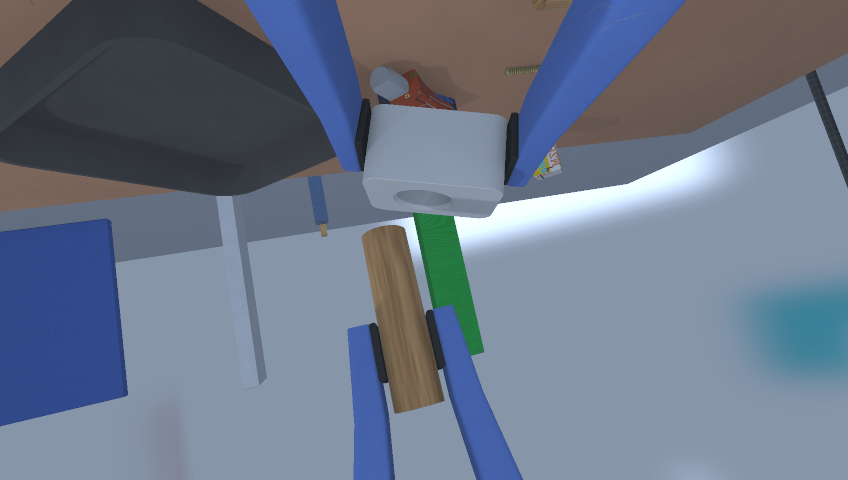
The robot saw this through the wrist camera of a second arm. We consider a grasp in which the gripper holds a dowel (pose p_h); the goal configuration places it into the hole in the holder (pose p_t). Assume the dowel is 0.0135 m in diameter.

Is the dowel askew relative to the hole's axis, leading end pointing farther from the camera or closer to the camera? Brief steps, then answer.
If it were straight, the dowel would be seen about 78° from end-on
It's seen about 68° from end-on
Its back end leans 78 - 68 = 10° closer to the camera, so its leading end points farther from the camera
So: Farther

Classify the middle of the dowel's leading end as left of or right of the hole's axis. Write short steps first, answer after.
Leading end at (383, 234), hole at (423, 200)
Gap along the axis ≈ 12.0 mm
Pushed straight in, it lands at (387, 197)
Its miss has a component of 35.8 px left
Scale that way ≈ 3.22 px/mm
Offset = 35.8 / 3.22 = 11.1 mm
So: Left
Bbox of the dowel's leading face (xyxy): [361, 225, 405, 243]
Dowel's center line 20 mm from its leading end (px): (396, 297)
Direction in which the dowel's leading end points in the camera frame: [-0.23, -0.91, 0.34]
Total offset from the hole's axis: 11.1 mm
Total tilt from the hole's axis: 20°
